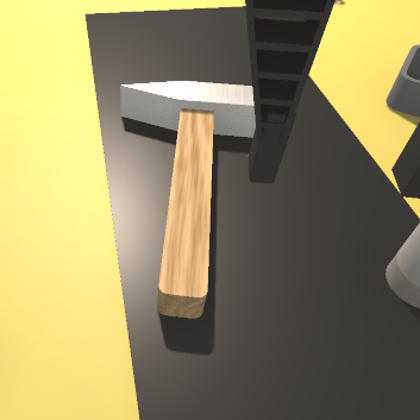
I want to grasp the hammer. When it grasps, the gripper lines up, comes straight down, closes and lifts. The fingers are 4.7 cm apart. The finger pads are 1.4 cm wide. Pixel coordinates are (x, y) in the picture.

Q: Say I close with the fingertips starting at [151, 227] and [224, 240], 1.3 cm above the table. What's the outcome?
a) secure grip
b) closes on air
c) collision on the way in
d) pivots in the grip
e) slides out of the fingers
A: d
